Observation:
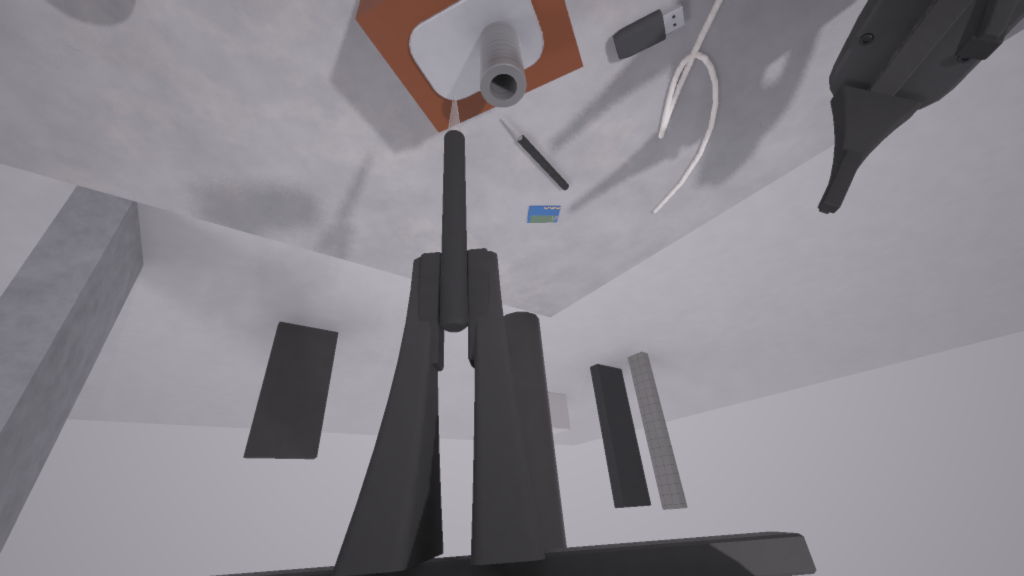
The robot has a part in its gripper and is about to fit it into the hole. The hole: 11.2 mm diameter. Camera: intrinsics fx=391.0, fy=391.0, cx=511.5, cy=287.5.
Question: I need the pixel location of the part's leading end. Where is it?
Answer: (454, 97)
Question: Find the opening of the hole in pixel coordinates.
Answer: (503, 87)
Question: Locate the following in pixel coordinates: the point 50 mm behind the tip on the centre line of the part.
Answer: (454, 190)
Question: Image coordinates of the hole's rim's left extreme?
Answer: (489, 87)
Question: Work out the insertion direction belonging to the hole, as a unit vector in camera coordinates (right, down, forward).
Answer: [-0.07, -0.86, 0.51]
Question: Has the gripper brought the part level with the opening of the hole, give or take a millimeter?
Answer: no
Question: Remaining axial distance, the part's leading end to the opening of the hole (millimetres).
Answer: 13 mm
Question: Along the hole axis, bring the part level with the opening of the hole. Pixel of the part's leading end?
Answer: (454, 77)
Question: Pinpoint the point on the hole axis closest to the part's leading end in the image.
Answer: (505, 106)
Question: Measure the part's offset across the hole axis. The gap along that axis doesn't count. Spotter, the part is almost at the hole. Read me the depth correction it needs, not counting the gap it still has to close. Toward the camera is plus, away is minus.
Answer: -4 mm
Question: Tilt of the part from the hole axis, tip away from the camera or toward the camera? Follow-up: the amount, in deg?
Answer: away, 2°
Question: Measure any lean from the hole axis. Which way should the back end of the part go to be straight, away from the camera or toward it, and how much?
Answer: Away from the camera, 2 degrees.
